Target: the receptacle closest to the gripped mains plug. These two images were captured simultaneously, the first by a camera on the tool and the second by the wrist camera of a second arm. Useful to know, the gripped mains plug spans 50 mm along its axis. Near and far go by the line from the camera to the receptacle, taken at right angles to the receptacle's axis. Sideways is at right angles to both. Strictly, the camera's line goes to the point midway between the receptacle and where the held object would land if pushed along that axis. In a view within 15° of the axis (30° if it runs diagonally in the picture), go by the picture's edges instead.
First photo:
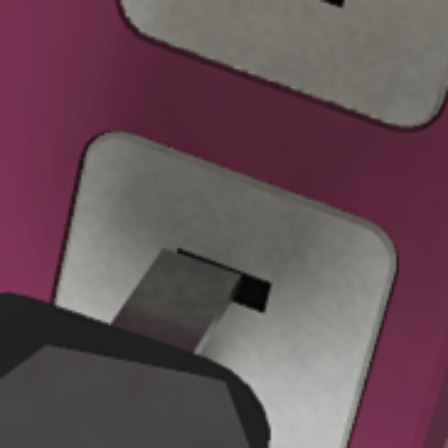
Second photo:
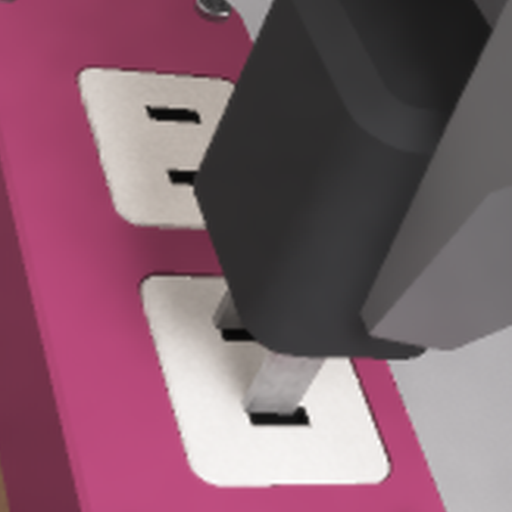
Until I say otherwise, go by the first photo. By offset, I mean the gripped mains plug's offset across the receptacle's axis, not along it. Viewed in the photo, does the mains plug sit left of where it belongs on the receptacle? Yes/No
Yes
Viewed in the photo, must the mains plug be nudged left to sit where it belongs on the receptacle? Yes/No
No
